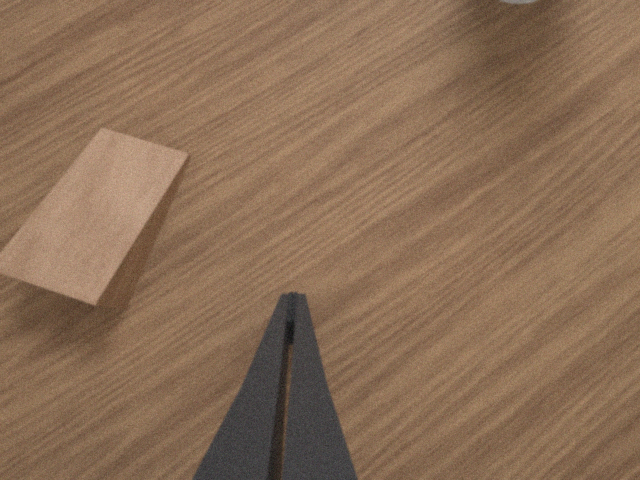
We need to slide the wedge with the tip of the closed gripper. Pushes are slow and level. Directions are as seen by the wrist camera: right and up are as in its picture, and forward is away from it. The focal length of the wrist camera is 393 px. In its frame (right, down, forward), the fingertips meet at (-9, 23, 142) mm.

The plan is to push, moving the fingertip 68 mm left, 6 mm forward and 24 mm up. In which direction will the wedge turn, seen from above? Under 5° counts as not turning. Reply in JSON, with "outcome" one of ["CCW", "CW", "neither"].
{"outcome": "neither"}
